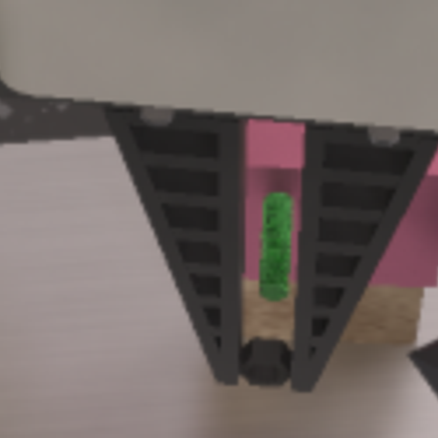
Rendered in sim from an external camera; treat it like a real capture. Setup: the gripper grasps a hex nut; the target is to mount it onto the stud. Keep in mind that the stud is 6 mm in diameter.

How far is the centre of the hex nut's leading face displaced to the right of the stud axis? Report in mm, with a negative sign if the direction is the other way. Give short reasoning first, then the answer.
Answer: Leading end at x=267, y=350, stud at x=273, y=293
Gap along the axis ≈ 7.9 mm
Pushed straight on, it lands at x=269, y=316
Its miss has a component of 3.2 px to the left
Scale that way ≈ 5.18 px/mm
Offset = 3.2 / 5.18 = 0.6 mm
=> -0.6
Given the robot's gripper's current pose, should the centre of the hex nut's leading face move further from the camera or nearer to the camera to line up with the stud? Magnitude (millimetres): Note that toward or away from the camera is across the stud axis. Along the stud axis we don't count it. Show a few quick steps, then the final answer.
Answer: Leading end at x=267, y=350, stud at x=273, y=293
Gap along the axis ≈ 7.9 mm
Pushed straight on, it lands at x=269, y=316
Its miss has a component of 23.6 px further from the camera
Scale that way ≈ 2.94 px/mm
Offset = 23.6 / 2.94 = 8.0 mm
=> Nearer, 8.0 mm
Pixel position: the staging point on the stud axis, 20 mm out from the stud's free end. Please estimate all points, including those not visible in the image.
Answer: x=269, y=382
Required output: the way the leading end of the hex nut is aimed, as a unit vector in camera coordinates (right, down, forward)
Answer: [0.11, -0.77, 0.63]
